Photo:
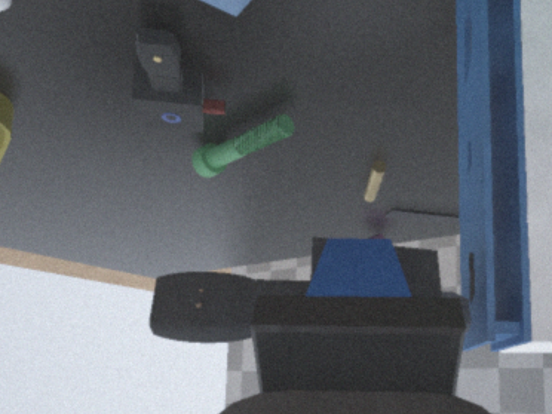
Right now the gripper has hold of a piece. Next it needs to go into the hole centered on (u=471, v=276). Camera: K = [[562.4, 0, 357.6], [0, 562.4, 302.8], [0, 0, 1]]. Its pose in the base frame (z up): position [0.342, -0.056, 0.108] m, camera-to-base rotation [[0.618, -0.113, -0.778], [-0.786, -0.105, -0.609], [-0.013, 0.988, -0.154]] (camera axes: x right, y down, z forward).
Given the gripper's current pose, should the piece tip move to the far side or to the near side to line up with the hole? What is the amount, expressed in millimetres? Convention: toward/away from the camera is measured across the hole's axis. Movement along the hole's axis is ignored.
far side, 7 mm
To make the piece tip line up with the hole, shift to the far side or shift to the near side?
far side
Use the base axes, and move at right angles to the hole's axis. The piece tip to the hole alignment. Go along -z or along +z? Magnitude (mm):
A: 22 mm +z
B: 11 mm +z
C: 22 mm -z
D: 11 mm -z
D
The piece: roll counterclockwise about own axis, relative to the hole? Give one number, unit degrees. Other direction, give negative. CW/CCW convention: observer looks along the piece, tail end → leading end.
+20
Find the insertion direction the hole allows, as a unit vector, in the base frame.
[0.62, -0.79, 0.00]
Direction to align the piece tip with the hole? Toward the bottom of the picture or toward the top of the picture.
up
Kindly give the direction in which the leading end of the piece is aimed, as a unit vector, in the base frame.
[0.54, -0.84, 0.00]
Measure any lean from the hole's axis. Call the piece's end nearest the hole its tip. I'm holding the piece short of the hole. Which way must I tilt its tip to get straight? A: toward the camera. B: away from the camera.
A
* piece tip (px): (468, 313)
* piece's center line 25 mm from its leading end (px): (369, 311)
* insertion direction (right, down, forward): [1.00, 0.01, 0.00]
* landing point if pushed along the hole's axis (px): (476, 313)
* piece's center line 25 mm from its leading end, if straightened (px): (368, 312)
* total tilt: 6 deg
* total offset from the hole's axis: 12 mm
